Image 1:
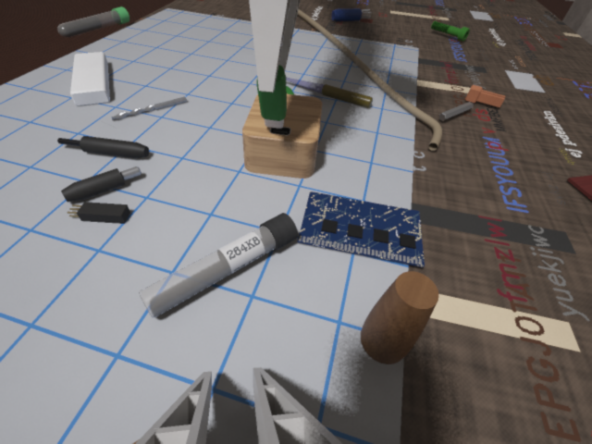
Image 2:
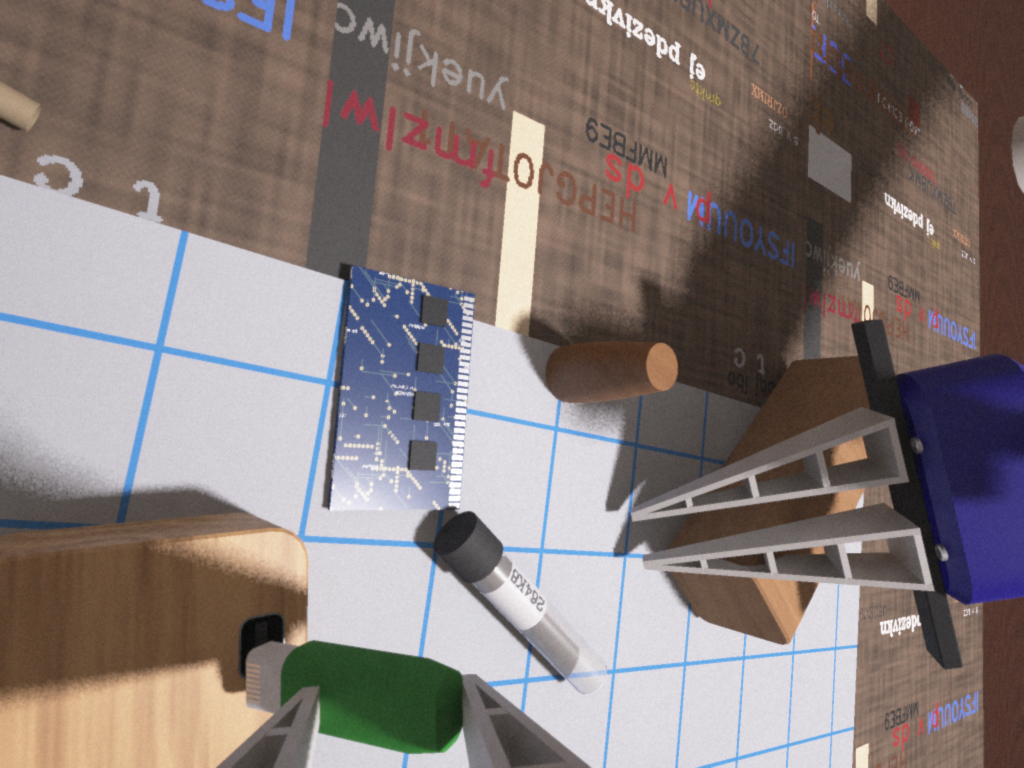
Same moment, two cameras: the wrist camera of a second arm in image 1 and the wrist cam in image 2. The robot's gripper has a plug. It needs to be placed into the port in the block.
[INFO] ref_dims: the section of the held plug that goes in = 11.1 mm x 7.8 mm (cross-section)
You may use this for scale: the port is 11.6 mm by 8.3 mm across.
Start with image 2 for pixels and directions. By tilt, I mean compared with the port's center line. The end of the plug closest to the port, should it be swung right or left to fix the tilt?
It should be swung right.
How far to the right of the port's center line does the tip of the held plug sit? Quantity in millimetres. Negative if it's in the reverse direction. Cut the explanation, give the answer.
-1.5
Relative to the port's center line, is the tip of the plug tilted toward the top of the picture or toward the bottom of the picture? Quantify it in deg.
down, 1°
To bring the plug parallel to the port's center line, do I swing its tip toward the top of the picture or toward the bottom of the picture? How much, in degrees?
up, 1°
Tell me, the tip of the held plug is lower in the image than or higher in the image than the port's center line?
lower
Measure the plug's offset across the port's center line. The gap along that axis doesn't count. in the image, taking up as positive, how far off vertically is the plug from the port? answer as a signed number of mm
-3.9 mm
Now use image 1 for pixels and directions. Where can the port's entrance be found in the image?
[280, 130]
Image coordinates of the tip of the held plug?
[274, 121]
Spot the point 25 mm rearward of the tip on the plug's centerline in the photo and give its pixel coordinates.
[272, 95]
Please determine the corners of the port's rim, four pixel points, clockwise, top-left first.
[271, 125], [290, 128], [289, 135], [269, 133]
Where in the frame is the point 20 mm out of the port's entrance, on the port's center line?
[281, 98]
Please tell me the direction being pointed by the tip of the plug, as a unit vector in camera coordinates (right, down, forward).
[-0.01, 0.25, 0.97]
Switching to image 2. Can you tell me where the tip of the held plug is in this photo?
[260, 673]
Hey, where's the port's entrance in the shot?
[262, 645]
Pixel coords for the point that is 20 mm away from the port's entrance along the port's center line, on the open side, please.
[295, 677]
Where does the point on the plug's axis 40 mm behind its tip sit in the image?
[436, 707]
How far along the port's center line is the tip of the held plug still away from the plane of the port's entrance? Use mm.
4.4 mm
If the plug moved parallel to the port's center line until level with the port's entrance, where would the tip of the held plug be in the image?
[254, 666]
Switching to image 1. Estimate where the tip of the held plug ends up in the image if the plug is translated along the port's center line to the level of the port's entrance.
[274, 128]
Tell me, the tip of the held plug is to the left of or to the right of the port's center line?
left
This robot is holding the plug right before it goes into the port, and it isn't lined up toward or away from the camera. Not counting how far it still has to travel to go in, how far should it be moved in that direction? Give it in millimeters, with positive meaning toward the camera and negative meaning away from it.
+2.0 mm
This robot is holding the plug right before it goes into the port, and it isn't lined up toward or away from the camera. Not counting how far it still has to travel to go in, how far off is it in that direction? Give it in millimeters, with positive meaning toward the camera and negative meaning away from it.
-2.0 mm
